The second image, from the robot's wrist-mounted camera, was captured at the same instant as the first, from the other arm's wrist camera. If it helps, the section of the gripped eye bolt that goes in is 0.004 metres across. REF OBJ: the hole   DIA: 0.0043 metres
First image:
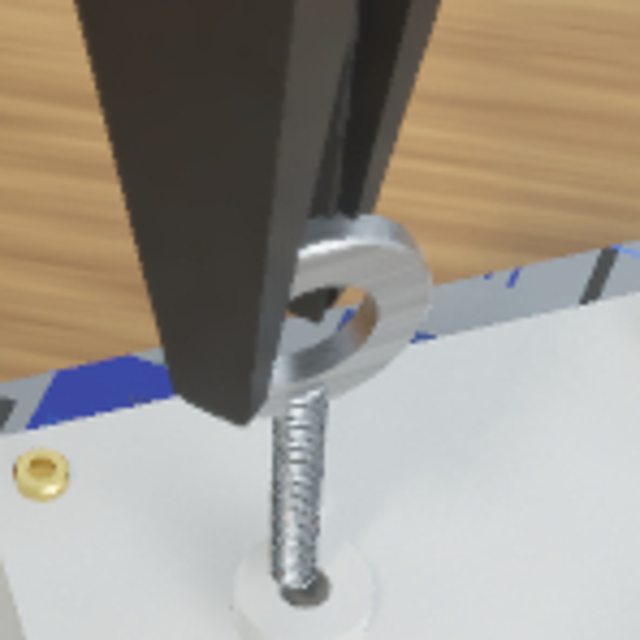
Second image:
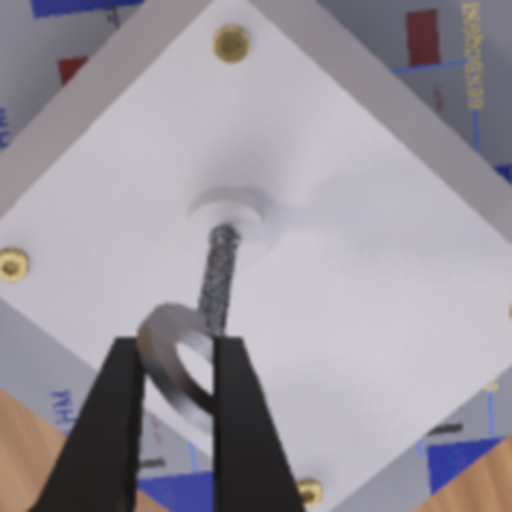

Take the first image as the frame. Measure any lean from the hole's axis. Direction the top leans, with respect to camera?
Toward the camera.

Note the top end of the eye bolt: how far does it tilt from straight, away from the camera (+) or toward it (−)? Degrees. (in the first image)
-5°

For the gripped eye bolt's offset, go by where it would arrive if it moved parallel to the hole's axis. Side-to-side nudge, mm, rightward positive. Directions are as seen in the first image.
1.1 mm

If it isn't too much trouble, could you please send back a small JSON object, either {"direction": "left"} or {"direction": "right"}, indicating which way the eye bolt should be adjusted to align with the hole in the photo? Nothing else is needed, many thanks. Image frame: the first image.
{"direction": "right"}

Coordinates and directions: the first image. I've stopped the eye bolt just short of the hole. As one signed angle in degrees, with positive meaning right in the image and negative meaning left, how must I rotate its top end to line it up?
2°

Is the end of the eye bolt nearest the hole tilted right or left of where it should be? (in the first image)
right

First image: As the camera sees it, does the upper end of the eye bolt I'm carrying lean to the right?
No
